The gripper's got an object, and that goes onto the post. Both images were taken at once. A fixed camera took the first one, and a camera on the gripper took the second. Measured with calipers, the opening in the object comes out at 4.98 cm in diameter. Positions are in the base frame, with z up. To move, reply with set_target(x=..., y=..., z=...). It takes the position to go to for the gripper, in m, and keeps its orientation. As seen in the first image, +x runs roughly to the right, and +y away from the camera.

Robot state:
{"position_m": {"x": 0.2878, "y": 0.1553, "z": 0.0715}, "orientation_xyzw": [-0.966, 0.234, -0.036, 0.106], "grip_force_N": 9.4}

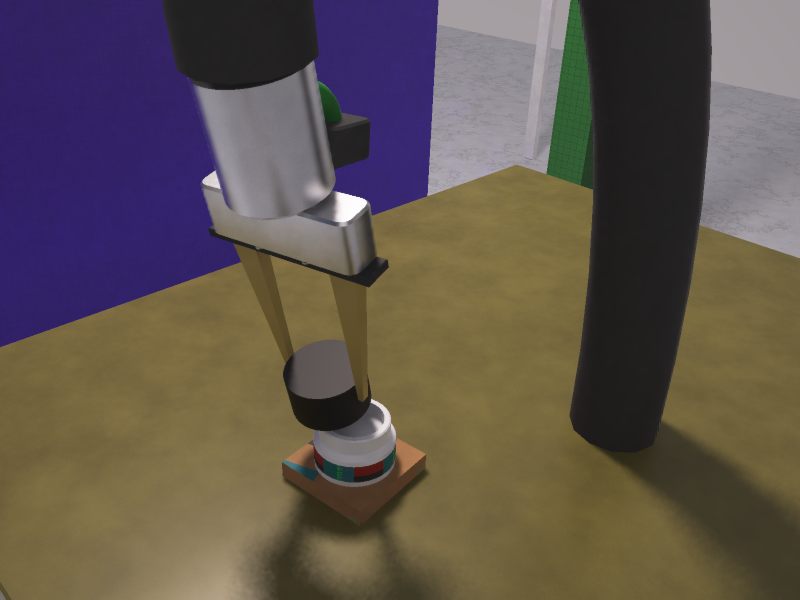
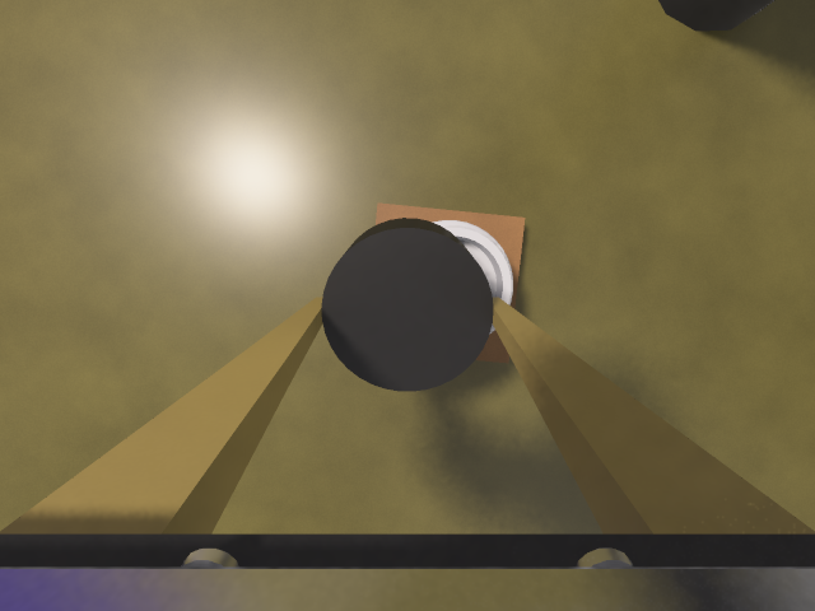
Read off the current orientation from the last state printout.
[-0.966, 0.234, -0.036, 0.106]
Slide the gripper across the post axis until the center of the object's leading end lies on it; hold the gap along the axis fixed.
set_target(x=0.3049, y=0.1475, z=0.0715)
